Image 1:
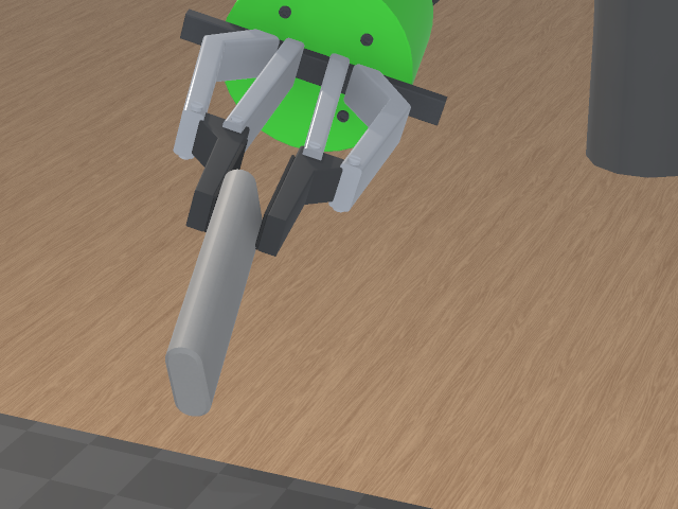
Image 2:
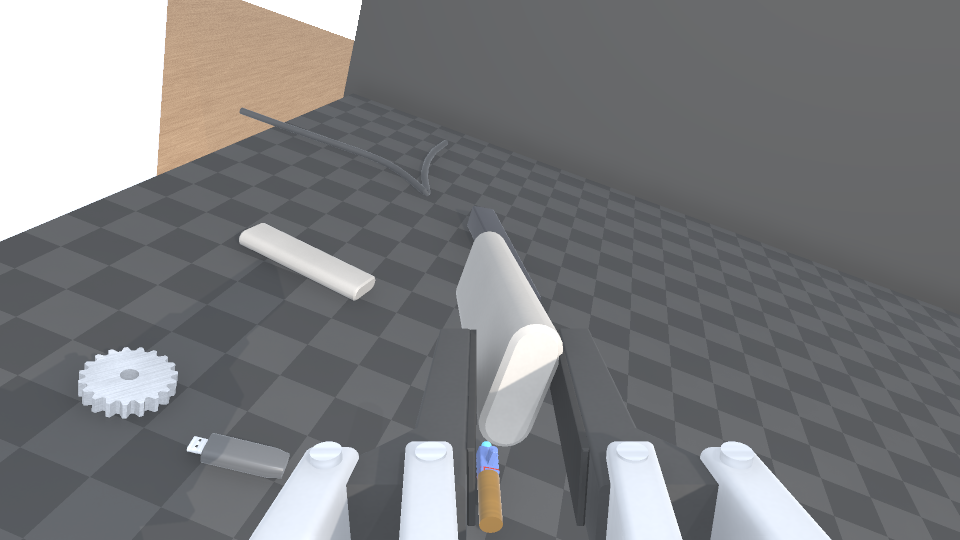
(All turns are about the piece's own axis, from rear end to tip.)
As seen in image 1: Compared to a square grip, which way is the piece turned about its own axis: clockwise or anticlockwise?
anticlockwise

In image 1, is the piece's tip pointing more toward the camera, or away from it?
toward
